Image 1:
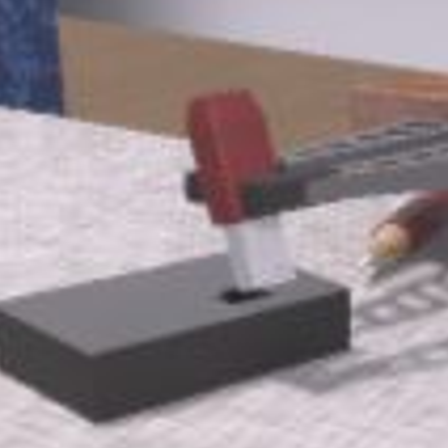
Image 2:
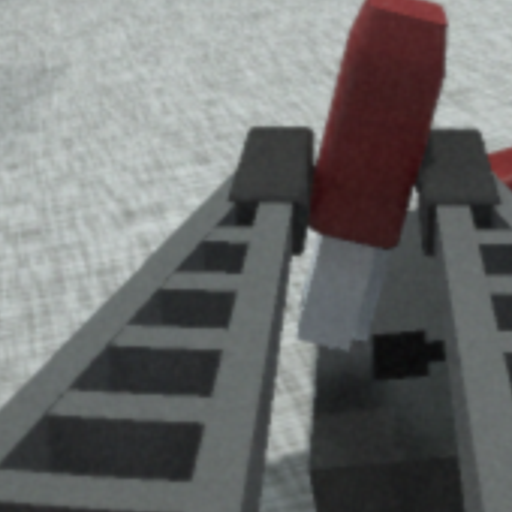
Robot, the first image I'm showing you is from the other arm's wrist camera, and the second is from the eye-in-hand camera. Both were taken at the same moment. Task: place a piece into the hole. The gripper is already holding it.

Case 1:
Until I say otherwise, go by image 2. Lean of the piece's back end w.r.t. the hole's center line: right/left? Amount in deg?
20° right

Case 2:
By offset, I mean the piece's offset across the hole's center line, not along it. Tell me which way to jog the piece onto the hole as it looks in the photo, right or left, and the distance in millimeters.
Right, 9.1 millimeters

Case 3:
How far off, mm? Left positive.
9.1 mm

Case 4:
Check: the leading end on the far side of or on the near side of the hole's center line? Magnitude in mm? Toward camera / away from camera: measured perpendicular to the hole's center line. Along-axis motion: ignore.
1.0 mm to the far side

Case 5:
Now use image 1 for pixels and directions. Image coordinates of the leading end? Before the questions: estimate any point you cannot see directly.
(267,285)

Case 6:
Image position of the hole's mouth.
(244,295)

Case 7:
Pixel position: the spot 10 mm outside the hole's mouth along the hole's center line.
(242,254)

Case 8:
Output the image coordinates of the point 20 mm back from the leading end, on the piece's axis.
(244,197)

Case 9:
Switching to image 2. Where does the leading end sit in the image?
(323,324)

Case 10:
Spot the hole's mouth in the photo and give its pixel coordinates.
(399,354)

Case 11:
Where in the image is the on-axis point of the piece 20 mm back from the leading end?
(361,181)

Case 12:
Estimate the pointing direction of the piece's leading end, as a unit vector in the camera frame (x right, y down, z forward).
[-0.25, 0.95, 0.20]

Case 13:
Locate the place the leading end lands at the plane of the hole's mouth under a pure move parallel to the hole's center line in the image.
(328,359)

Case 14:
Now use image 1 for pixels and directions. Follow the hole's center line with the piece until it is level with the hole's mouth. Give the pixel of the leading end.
(267,306)
